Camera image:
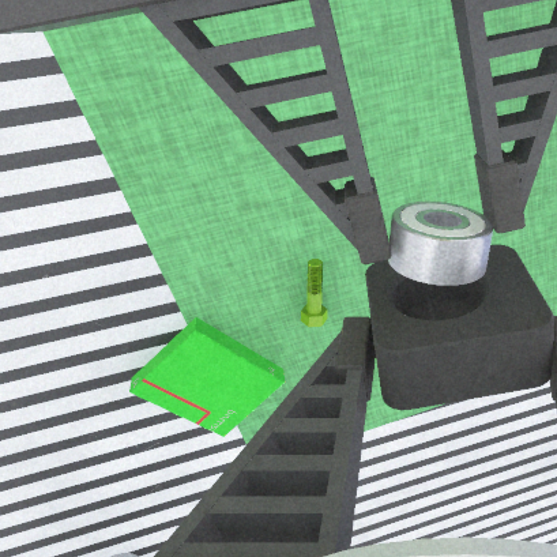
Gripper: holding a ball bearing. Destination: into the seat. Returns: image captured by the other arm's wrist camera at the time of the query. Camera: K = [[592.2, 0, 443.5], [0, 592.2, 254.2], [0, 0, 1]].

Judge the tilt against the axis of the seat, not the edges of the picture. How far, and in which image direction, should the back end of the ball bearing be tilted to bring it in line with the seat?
11° to the left
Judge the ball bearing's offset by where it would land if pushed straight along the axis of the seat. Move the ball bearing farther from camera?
Yes
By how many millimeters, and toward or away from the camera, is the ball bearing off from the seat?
4.2 mm toward the camera.
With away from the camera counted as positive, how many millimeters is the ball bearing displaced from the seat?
-4.2 mm
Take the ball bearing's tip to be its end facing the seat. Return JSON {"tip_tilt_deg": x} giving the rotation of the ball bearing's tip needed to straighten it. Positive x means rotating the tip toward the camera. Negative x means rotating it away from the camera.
{"tip_tilt_deg": -4}
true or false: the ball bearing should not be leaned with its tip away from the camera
false
